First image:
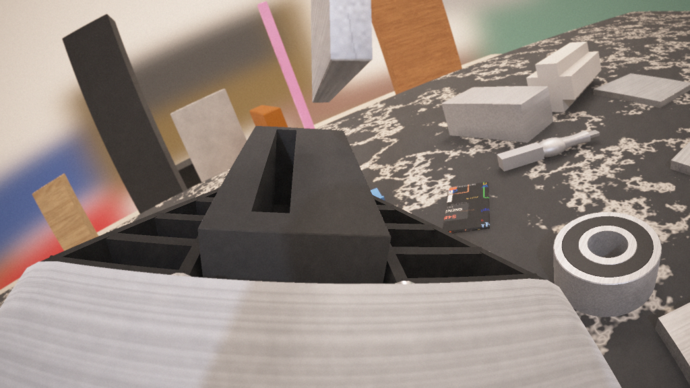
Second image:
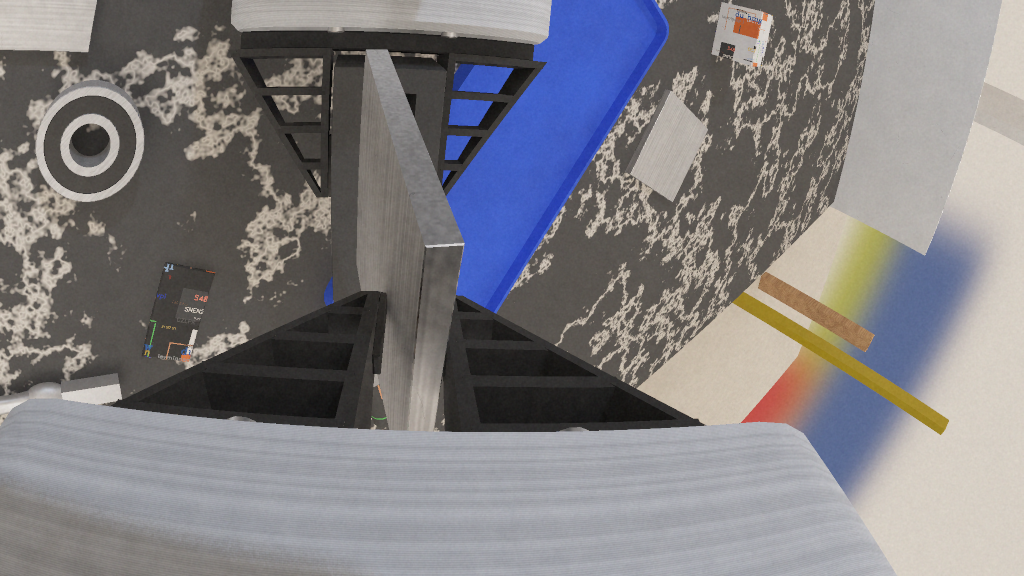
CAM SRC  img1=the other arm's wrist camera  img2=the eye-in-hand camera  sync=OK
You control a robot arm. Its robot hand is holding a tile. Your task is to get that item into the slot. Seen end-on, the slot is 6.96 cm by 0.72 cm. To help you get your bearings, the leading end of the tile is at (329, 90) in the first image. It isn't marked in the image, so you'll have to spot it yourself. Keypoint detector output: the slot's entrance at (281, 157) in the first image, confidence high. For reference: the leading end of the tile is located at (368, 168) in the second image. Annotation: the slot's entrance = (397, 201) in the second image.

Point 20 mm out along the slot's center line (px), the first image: (284, 84)
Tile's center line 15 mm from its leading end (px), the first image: (328, 23)
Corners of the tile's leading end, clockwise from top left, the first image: (330, 60), (372, 60), (329, 102), (312, 102)
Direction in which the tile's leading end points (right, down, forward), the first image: [0.02, 0.98, 0.17]
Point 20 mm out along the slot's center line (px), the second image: (403, 226)
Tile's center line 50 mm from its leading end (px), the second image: (398, 298)
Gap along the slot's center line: 21.2 mm
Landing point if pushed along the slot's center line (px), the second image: (366, 147)
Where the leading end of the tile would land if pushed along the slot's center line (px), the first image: (322, 182)
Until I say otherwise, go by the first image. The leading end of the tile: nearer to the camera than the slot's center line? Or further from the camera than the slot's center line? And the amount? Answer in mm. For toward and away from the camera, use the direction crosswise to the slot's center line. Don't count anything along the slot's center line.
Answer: Nearer, 17.7 mm
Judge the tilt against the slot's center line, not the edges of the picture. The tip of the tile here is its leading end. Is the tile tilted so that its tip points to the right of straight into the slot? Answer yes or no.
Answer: yes
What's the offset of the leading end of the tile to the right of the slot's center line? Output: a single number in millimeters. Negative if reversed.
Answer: 10.7
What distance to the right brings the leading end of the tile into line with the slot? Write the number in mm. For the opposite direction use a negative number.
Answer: -10.7
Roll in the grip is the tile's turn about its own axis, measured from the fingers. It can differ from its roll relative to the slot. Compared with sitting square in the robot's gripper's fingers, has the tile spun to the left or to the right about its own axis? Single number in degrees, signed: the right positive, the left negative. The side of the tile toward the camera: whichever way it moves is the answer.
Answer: -2
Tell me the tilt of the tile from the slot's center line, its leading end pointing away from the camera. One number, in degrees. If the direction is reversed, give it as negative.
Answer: -13
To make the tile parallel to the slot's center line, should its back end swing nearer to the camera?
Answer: Yes
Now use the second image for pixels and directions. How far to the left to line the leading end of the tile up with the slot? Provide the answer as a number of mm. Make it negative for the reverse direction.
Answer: -7.0
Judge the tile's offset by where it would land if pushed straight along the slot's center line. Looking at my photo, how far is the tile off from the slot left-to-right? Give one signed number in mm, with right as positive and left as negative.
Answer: -7.0 mm
